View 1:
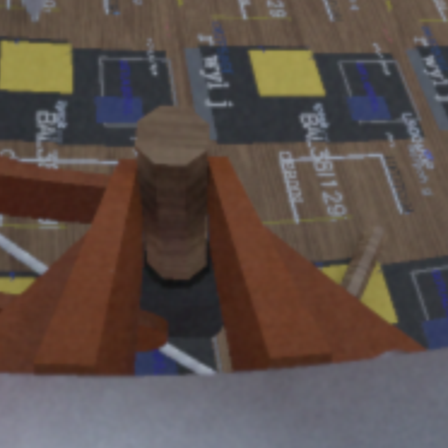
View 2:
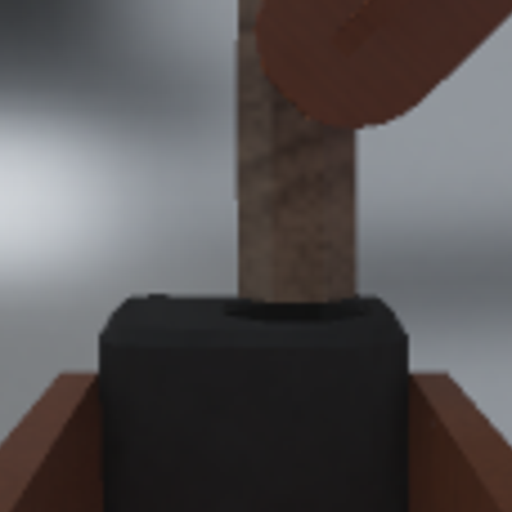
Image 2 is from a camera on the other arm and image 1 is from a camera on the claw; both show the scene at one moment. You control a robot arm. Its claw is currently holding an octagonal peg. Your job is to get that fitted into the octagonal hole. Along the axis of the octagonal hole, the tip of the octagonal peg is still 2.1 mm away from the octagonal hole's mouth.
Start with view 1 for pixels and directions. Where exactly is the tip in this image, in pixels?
[177, 253]
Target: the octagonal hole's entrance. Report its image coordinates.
[177, 257]
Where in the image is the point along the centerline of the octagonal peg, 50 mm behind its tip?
[172, 145]
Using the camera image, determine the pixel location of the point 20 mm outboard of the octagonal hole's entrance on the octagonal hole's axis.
[175, 220]
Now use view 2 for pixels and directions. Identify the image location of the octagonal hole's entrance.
[296, 309]
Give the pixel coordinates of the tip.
[296, 293]
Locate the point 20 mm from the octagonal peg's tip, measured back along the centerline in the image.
[295, 136]
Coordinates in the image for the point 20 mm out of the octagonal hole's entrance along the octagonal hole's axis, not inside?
[296, 152]
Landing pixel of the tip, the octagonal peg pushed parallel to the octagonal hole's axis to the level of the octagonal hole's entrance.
[296, 309]
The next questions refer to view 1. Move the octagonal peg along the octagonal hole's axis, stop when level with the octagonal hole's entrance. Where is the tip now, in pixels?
[177, 257]
